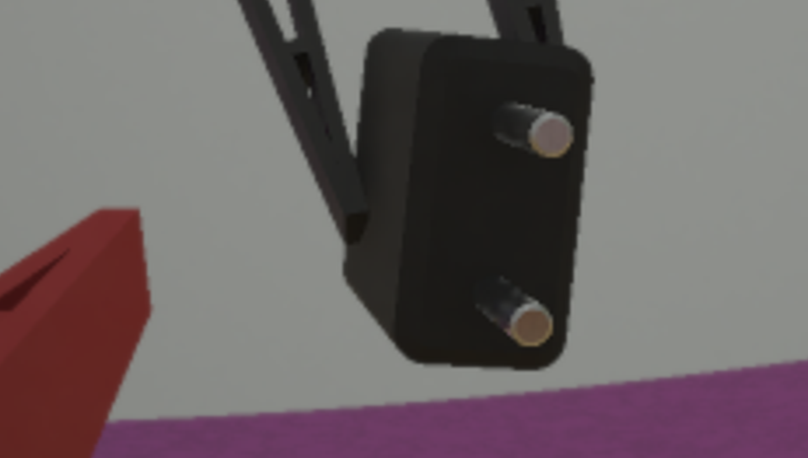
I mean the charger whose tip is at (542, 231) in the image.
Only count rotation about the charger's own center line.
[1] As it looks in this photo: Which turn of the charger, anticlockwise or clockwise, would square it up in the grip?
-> Anticlockwise

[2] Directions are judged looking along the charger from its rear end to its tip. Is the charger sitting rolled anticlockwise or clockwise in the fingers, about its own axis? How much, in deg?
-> Anticlockwise, 17°

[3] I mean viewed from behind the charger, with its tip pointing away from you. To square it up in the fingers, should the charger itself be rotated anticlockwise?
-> No

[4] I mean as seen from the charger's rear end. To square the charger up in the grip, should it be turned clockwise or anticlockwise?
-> Clockwise
